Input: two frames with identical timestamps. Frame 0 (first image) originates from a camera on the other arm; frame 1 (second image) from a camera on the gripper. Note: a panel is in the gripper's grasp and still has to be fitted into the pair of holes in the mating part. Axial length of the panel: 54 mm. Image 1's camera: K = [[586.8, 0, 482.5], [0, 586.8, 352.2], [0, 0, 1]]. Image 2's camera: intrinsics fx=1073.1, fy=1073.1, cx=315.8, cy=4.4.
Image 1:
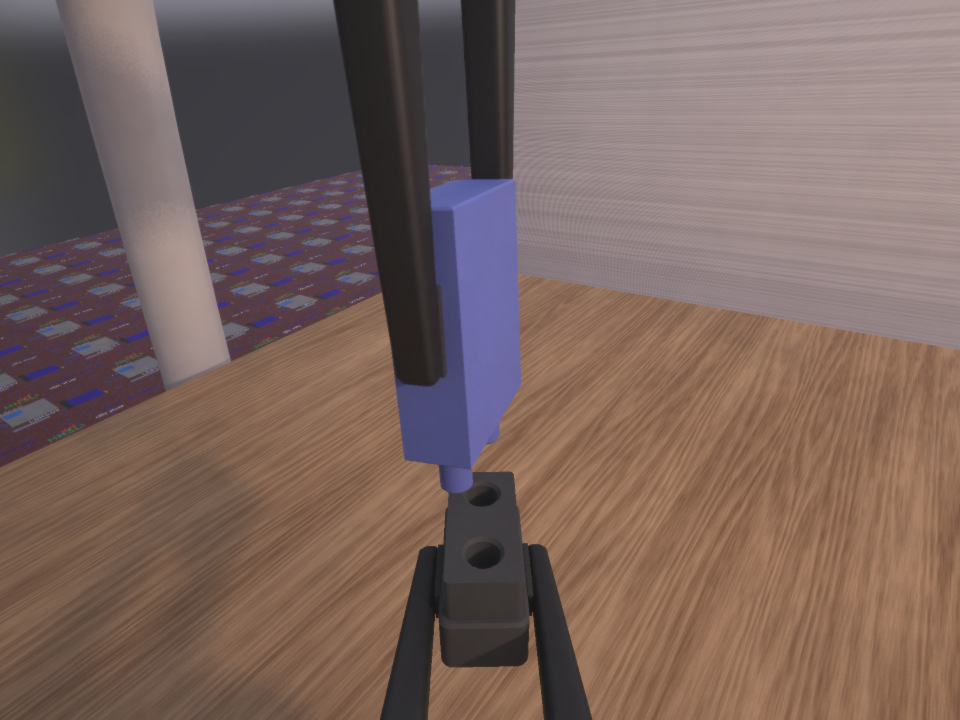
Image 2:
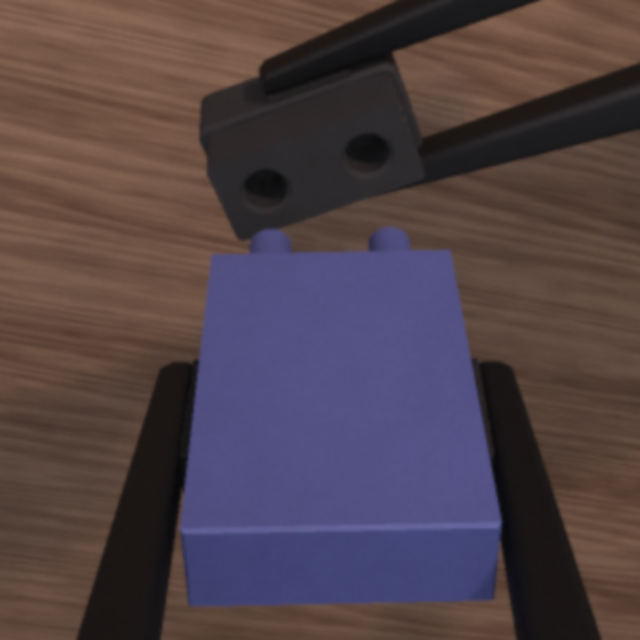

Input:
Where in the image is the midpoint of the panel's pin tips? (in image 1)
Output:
(472, 460)
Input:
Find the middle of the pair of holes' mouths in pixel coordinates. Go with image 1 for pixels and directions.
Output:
(482, 521)
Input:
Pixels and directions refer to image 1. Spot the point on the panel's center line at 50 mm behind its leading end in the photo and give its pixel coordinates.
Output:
(455, 216)
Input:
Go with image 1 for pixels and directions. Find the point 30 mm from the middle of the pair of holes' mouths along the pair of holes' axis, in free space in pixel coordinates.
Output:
(480, 405)
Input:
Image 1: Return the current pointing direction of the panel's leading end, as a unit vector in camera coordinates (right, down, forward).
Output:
[0.05, 0.92, 0.38]
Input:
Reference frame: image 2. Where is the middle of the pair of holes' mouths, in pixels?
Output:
(316, 173)
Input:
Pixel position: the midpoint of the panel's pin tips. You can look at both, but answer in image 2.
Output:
(329, 242)
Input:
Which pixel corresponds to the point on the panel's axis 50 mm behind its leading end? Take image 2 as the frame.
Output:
(340, 533)
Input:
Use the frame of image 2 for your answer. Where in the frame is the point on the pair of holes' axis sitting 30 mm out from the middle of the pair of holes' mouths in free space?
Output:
(333, 287)
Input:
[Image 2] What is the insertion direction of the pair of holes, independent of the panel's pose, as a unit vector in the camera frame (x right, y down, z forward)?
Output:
[-0.08, -0.39, 0.92]
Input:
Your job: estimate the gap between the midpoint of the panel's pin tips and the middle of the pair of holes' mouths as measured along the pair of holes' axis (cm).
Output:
1.66 cm
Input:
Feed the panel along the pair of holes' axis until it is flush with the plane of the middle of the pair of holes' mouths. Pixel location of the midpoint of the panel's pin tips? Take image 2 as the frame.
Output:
(320, 183)
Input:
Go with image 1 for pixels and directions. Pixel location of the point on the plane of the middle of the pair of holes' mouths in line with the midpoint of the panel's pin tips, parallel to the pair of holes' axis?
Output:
(473, 521)
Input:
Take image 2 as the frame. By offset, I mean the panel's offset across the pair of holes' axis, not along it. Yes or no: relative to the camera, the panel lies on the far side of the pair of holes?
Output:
Yes
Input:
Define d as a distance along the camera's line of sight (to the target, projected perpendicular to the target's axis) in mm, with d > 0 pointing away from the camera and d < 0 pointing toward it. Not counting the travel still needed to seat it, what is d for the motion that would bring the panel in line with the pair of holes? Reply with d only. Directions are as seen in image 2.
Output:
-1.9
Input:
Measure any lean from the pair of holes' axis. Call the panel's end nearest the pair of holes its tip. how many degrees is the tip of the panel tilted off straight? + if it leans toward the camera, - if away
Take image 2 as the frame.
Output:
+3°
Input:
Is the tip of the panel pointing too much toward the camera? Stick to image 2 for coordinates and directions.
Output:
Yes
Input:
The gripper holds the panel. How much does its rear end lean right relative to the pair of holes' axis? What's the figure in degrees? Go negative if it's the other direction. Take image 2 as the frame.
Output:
-4
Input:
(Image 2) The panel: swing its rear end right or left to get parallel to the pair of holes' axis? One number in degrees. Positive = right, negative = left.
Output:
4
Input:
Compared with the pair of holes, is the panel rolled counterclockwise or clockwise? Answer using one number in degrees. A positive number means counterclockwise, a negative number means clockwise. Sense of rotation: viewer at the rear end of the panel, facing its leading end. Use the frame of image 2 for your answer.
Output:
-19
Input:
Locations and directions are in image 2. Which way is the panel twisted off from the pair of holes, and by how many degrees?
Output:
Clockwise, 19°
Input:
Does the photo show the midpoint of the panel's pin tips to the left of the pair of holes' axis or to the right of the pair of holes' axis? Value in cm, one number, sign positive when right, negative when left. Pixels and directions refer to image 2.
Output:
0.05
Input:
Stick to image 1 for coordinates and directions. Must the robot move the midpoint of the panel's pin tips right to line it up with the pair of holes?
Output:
Yes
